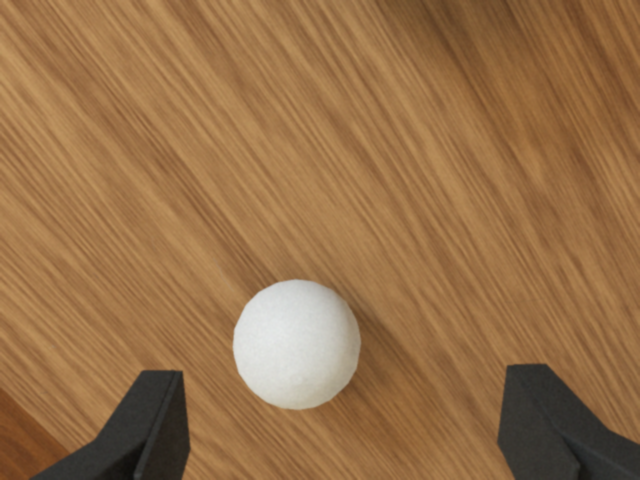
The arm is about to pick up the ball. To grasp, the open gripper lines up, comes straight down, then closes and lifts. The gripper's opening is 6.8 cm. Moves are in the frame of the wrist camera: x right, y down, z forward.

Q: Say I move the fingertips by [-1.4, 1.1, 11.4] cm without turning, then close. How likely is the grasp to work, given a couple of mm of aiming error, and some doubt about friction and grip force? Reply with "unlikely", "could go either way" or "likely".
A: could go either way

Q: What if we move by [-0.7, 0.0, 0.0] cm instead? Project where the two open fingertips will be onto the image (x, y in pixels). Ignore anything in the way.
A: [152, 410] and [466, 404]

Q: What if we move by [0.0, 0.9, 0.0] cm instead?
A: [187, 450] and [501, 444]

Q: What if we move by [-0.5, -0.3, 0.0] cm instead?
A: [165, 396] and [479, 391]
